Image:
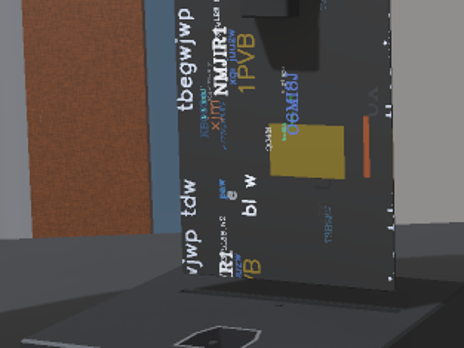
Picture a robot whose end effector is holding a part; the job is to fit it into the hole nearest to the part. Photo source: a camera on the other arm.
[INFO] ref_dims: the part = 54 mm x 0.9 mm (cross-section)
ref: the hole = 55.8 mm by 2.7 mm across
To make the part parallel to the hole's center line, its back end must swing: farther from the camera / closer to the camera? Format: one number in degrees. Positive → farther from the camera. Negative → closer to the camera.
-1
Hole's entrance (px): [286, 300]
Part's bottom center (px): [285, 281]
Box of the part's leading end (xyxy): [187, 272, 390, 291]
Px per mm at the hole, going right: 4.3
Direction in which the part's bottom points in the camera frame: [0.03, 1.00, 0.08]
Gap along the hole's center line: 4.4 mm
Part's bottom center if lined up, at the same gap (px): [286, 282]
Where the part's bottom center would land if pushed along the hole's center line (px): [286, 300]
